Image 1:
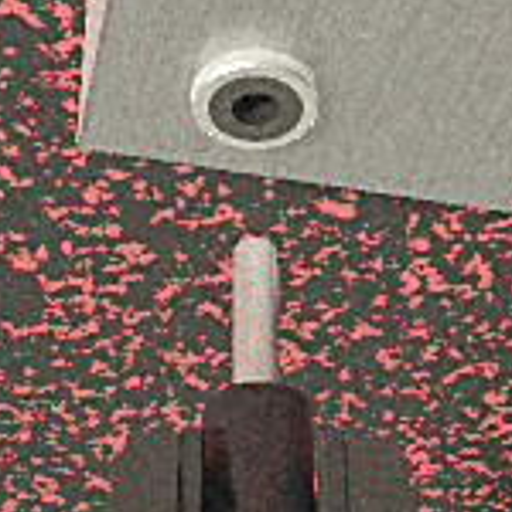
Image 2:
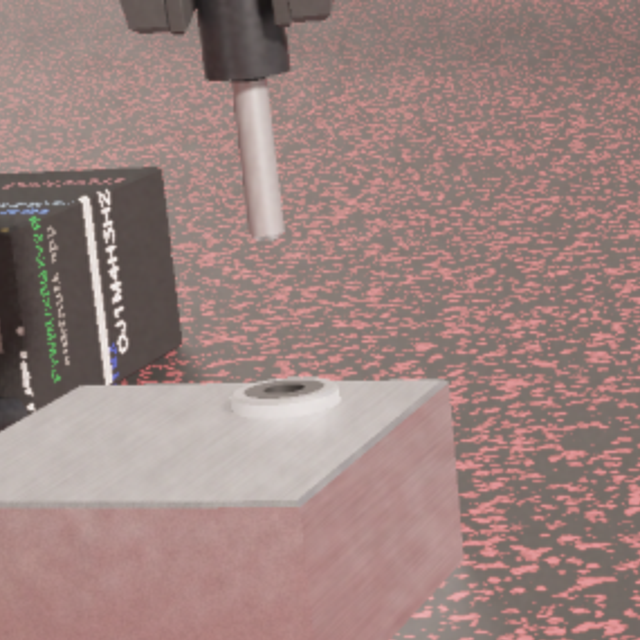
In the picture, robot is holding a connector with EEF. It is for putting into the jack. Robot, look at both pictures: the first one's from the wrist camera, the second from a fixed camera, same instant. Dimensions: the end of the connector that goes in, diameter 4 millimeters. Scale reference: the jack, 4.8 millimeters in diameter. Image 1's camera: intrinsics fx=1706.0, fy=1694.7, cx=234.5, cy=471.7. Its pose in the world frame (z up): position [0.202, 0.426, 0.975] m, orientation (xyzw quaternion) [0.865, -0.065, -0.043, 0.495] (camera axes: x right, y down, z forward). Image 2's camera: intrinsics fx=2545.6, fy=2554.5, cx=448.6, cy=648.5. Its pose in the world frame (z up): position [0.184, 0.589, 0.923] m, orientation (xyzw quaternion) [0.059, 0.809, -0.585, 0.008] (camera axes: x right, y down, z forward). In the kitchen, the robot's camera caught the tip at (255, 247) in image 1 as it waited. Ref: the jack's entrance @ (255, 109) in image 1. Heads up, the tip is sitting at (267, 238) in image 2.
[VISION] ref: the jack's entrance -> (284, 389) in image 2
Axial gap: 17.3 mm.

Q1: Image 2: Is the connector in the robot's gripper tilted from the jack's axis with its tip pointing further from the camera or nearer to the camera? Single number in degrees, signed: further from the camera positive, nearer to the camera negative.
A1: 0.3
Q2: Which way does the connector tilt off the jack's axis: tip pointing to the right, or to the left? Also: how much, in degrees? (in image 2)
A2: 0.8° right
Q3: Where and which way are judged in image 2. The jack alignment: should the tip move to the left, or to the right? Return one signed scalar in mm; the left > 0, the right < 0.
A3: -0.1
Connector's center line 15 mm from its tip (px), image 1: (256, 382)
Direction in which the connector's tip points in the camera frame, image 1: [0.00, -0.86, 0.51]
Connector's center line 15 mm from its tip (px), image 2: (251, 102)
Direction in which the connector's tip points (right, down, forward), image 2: [0.10, 0.94, 0.32]
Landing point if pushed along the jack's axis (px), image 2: (283, 390)
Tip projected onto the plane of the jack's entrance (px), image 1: (255, 105)
